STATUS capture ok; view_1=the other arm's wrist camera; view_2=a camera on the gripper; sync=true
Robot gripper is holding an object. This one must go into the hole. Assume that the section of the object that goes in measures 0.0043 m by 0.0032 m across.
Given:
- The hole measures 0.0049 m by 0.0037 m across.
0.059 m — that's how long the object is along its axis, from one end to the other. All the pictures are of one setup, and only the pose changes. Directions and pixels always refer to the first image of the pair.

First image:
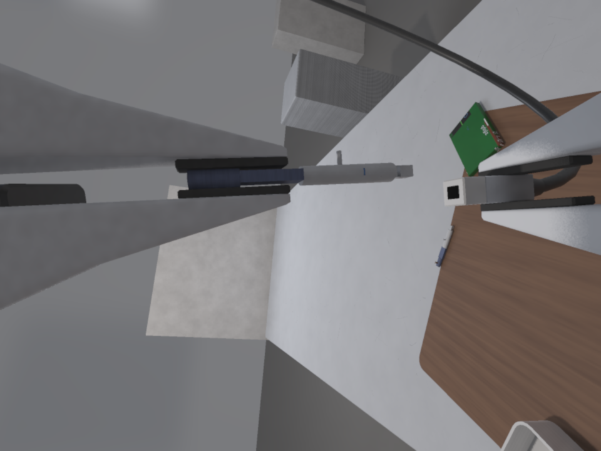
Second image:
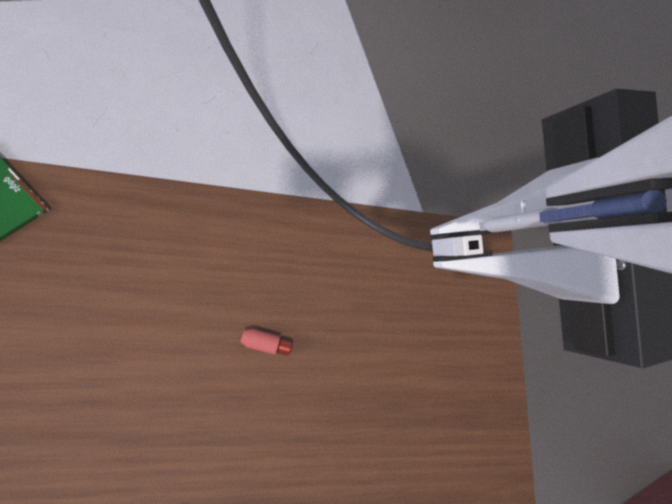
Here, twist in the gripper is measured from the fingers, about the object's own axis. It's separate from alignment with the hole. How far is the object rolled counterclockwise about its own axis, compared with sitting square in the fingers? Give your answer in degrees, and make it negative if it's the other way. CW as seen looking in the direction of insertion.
0.0
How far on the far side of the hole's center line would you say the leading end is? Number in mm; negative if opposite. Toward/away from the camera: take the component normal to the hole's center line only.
3.7
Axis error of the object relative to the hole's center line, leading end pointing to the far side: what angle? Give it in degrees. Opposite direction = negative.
-2.5
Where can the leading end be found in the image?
x=409, y=171
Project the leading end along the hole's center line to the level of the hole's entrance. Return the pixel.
x=444, y=170
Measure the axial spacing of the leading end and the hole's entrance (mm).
11.5 mm

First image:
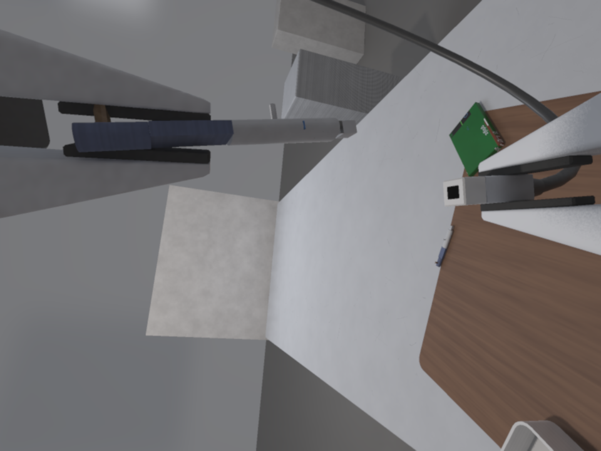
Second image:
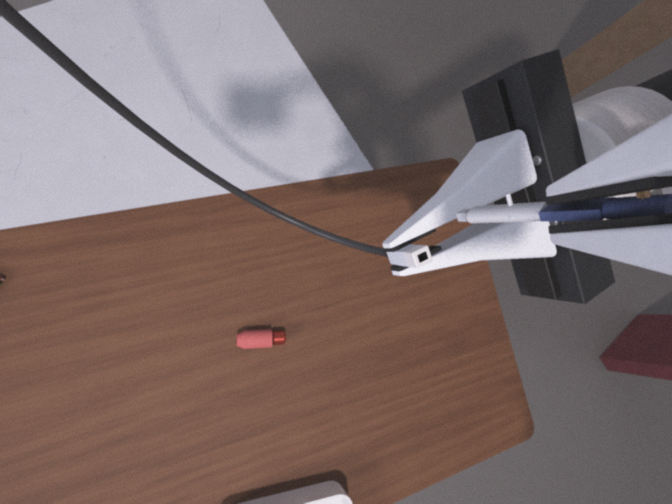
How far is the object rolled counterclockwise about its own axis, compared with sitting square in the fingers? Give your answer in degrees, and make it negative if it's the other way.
21.6
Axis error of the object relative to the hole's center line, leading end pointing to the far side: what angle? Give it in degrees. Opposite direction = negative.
9.6
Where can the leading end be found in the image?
x=351, y=129
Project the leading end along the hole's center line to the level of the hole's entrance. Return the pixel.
x=454, y=128
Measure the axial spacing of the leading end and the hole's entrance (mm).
30.3 mm

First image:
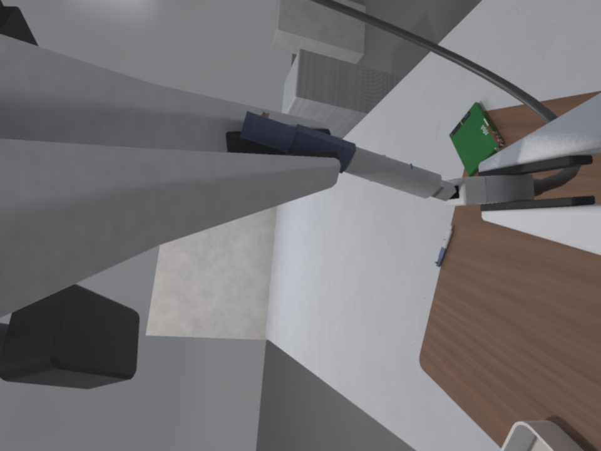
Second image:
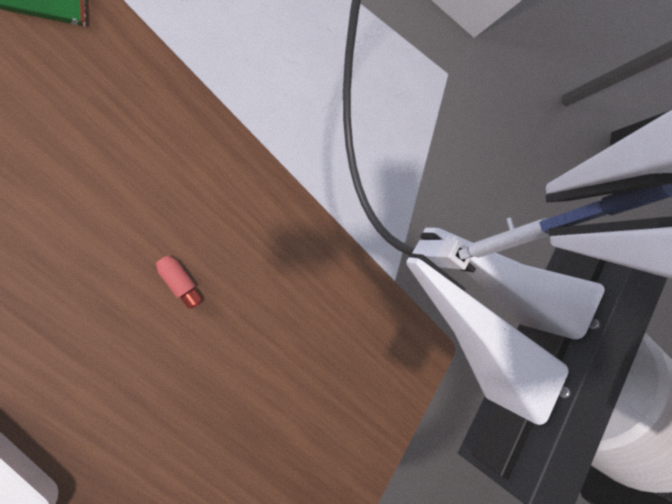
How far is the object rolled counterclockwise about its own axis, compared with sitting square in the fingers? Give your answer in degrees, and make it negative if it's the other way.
-0.8
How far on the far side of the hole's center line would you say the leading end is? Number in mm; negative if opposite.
0.1
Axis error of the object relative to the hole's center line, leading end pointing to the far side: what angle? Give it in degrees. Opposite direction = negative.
-2.2
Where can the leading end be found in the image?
x=449, y=192
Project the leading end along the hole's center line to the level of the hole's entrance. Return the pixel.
x=452, y=192
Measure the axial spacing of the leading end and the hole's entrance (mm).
0.9 mm

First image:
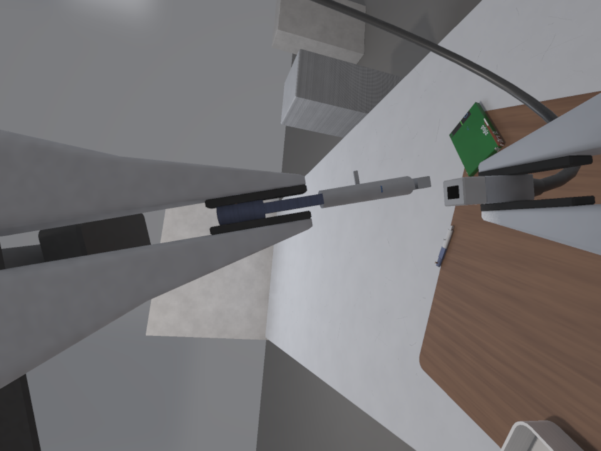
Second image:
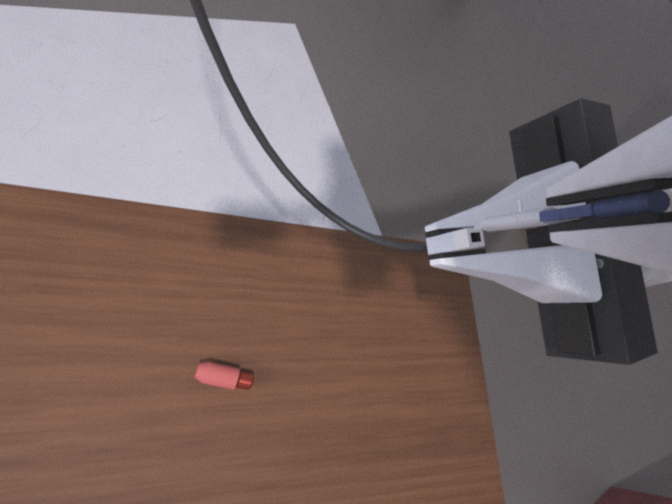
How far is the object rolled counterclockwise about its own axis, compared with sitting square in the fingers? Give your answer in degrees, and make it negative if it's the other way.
0.0
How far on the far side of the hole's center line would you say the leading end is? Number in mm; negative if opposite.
3.7
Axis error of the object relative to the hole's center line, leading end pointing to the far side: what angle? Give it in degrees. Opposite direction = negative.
-7.6
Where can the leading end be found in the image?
x=427, y=182
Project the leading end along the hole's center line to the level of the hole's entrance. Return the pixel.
x=443, y=181
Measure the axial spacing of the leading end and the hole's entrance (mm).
5.6 mm

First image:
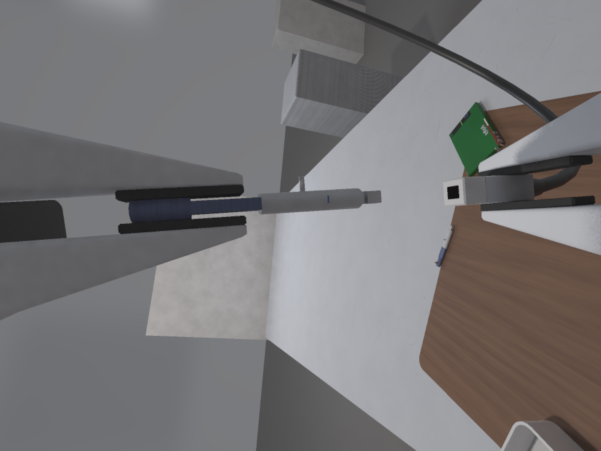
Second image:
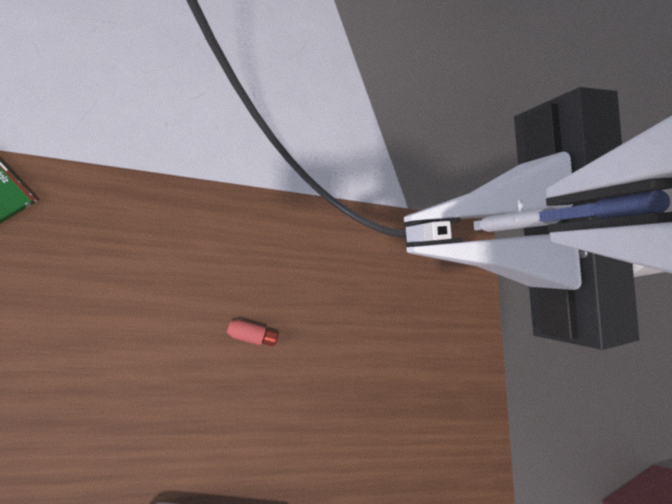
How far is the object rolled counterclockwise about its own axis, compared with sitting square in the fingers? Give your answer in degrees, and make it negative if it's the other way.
0.0
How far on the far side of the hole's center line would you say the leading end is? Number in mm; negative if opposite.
0.0
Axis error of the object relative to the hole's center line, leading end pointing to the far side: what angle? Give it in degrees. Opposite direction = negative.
0.0
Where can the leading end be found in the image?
x=377, y=197
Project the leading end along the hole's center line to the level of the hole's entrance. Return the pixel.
x=453, y=192
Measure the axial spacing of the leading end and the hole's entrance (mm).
23.4 mm

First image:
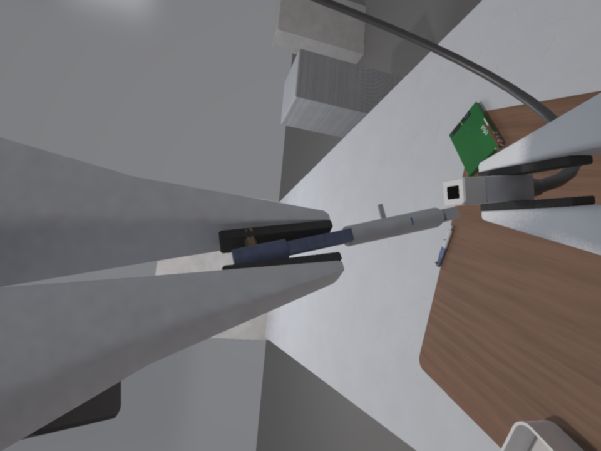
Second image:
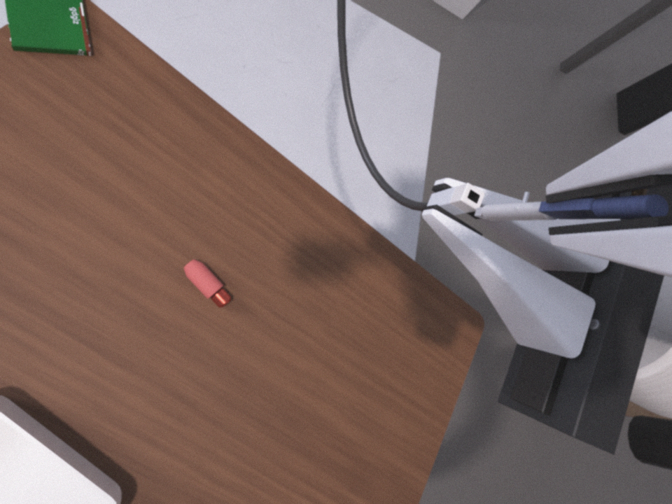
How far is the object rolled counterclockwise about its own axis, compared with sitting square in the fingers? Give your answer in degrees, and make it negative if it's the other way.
-19.9
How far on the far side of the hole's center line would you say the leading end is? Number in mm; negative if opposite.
-3.2
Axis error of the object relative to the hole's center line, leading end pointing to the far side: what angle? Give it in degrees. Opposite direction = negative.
0.2
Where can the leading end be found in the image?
x=452, y=213
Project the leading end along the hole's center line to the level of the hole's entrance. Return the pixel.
x=462, y=213
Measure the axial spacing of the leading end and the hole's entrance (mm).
3.0 mm
